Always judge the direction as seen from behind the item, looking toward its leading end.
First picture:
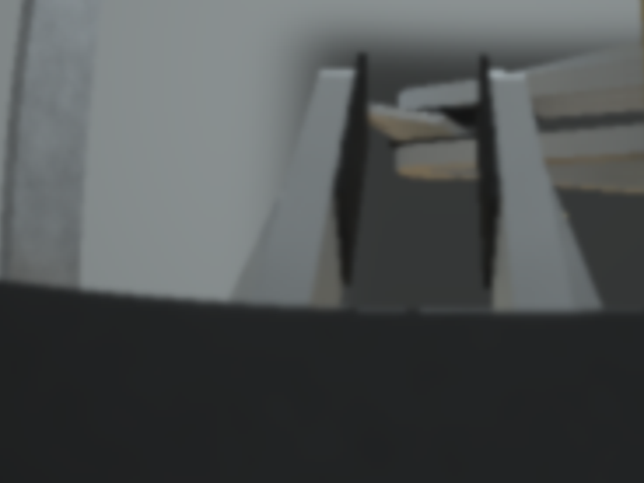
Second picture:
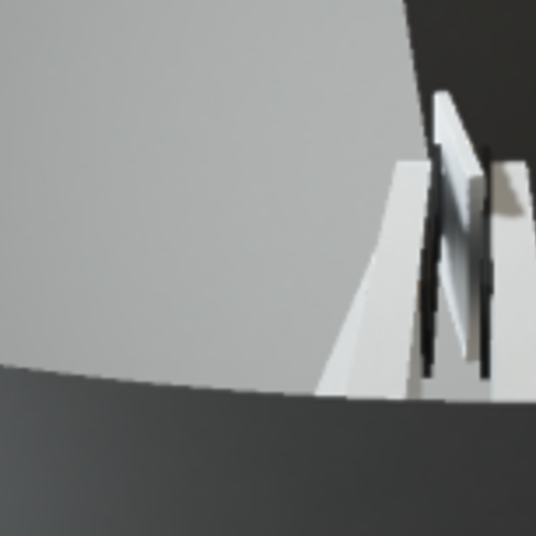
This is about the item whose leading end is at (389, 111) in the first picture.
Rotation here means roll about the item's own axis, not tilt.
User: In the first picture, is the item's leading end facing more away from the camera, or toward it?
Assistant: Toward

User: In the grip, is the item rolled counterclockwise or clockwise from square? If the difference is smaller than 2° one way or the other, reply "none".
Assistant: Counterclockwise

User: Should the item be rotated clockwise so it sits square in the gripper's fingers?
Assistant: Yes
